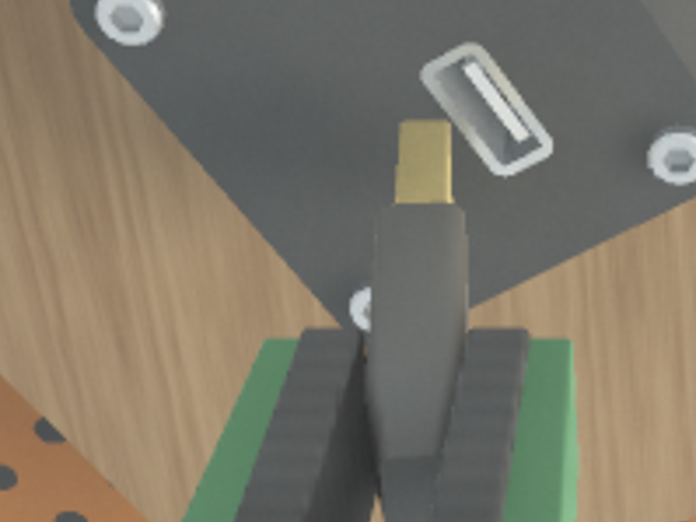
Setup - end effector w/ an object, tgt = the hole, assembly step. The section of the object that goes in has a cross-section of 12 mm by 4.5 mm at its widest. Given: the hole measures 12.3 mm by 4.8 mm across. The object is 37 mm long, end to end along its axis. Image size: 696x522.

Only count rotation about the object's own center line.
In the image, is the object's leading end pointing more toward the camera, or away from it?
away

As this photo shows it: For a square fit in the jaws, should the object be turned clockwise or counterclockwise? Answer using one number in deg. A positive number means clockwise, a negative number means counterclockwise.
-4
